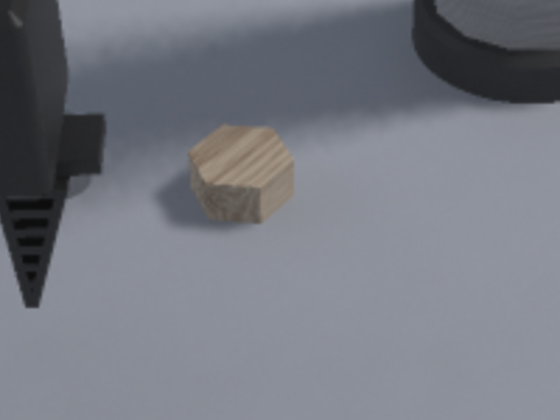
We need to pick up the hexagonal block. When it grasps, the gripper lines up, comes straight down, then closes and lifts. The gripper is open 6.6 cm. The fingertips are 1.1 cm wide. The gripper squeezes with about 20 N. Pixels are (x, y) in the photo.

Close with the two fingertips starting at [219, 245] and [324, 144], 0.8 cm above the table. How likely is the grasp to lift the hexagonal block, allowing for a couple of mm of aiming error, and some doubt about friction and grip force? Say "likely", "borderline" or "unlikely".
borderline
